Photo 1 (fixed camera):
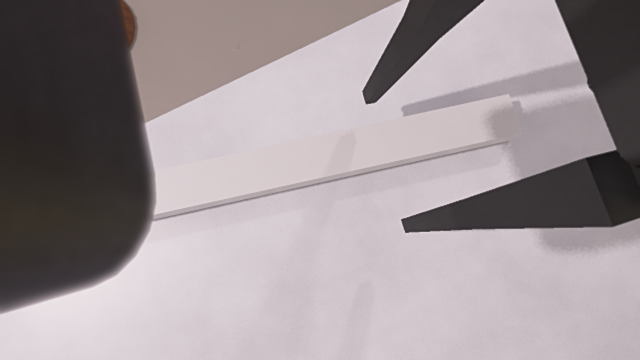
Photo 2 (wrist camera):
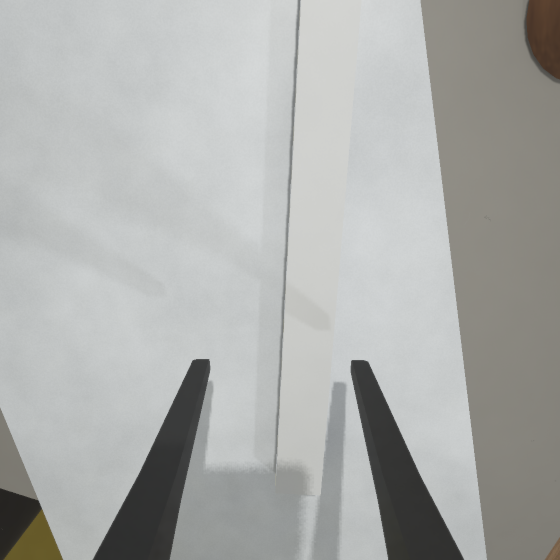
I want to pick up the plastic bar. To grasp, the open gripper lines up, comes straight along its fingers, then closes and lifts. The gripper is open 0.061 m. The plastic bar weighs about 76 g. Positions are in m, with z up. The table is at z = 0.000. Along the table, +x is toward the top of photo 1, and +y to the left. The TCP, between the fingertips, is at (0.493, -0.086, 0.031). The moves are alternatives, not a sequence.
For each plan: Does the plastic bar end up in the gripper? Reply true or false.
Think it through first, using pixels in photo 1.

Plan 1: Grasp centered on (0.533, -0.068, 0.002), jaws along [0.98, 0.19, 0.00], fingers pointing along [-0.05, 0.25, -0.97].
Open fingertips: (337, 58) and (357, 154)
Their height above the table: 0.002 m
Way in: a finger hits the plastic bar at (370, 147).
Answer: false

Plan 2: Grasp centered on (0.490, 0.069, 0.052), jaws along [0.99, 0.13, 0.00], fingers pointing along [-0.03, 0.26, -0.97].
Open fingertips: (50, 92) and (51, 223)
Their height above the table: 0.052 m
Way in: clear.
Between the pads: nothing. They close 0.038 m short of it.
Answer: false
